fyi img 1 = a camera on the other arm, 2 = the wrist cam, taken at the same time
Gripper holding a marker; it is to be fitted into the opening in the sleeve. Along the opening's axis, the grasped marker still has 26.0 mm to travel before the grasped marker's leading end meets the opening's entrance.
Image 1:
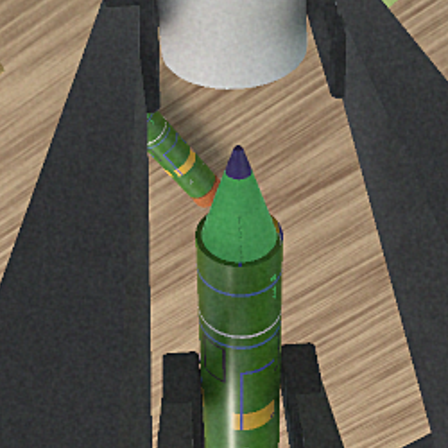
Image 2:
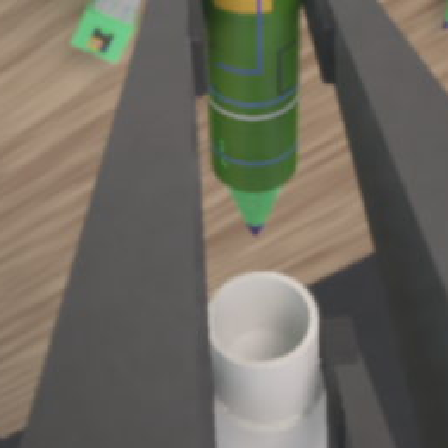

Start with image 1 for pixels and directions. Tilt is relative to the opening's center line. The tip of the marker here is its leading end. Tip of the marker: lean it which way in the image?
Left

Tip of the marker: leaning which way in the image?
Right

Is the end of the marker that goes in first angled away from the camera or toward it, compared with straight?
away

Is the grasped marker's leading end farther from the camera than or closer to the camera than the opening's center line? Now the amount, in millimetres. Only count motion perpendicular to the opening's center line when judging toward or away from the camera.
farther, 2.2 mm

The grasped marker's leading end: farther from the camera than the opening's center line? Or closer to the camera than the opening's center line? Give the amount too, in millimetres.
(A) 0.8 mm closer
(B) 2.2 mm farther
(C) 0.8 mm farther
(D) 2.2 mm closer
B
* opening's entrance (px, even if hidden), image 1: [233, 45]
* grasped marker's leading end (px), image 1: [238, 148]
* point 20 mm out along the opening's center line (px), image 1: [238, 131]
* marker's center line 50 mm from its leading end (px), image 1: [239, 326]
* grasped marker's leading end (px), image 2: [255, 233]
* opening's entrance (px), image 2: [261, 317]
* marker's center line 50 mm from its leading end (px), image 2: [252, 57]
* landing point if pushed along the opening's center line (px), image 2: [260, 309]
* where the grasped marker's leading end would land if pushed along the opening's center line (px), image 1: [232, 39]
